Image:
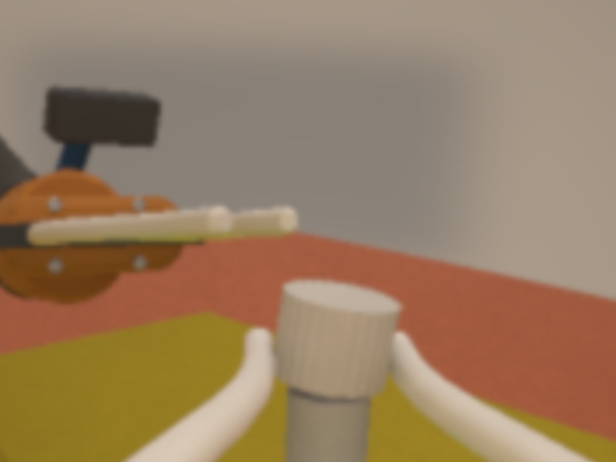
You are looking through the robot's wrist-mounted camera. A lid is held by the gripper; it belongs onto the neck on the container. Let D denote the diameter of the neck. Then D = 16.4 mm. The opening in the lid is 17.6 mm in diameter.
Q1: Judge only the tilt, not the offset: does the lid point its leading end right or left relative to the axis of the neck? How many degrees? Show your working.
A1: Leading end at (328, 376)
10 mm back along its center line: (336, 328)
If it were straight, that would be at (330, 328)
The difference has a component of 5.8 px right
At about 5.16 px/mm, that's 5.8 / 5.16 = 1.1 mm
Its top leans asin(1.1 / 10) = 6° that way, so its leading end points left
Answer: left, 6°
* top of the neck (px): (329, 389)
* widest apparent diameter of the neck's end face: 83 px
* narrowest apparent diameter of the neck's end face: 28 px
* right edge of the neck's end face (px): (371, 391)
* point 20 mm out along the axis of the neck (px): (335, 290)
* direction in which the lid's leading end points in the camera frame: [-0.15, 0.94, 0.30]
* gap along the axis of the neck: 2.1 mm
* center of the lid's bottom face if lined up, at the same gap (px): (330, 379)
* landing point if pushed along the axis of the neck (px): (327, 386)
